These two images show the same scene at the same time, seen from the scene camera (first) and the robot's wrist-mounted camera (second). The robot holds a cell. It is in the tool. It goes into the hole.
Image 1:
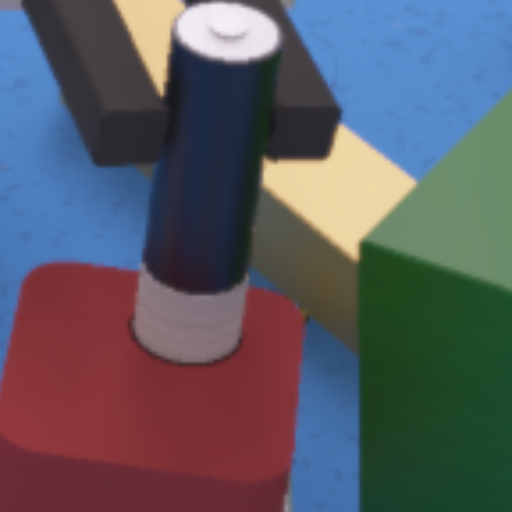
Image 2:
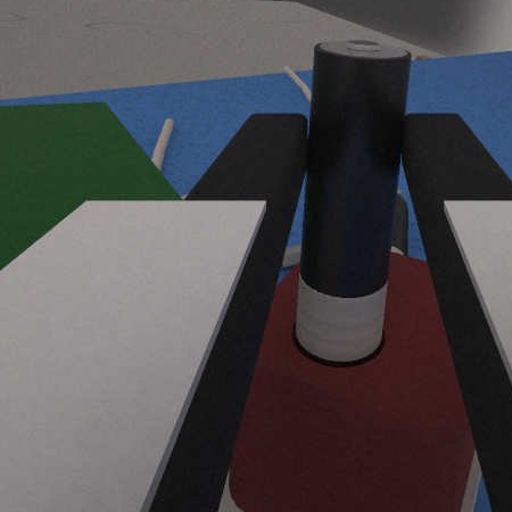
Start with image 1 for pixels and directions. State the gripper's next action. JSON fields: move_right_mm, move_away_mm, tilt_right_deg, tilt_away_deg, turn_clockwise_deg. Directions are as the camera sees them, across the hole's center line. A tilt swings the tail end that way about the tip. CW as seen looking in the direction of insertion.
{"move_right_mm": -0.1, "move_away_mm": 0.3, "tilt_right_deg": 0, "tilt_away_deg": 0, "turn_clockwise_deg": 0}
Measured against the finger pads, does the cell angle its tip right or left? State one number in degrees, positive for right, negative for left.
5
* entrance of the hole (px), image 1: [185, 330]
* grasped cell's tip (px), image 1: [186, 330]
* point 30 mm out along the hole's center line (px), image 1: [204, 206]
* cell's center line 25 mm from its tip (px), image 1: [200, 227]
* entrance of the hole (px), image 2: [338, 333]
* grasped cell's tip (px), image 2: [338, 331]
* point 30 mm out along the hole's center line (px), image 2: [347, 220]
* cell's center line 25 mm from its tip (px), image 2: [346, 238]
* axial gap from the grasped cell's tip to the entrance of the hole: 0 mm
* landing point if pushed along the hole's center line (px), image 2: [338, 332]
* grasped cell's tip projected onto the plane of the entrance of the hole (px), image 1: [186, 331]
